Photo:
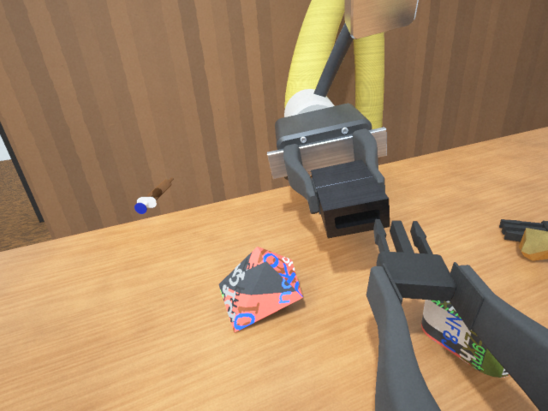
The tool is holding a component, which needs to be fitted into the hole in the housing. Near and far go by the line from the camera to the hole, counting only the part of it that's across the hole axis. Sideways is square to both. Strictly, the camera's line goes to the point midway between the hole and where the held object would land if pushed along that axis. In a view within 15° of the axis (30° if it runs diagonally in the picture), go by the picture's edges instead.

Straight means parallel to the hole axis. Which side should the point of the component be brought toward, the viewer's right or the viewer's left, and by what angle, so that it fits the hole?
The viewer's left, 7°
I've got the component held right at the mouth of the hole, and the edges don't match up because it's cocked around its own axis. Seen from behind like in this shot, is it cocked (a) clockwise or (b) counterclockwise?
a
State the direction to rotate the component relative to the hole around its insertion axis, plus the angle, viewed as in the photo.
counterclockwise, 12°
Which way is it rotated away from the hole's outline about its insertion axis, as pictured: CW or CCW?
CW
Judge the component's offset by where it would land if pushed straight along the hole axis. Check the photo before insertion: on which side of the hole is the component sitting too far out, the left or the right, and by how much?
The right, 16 mm
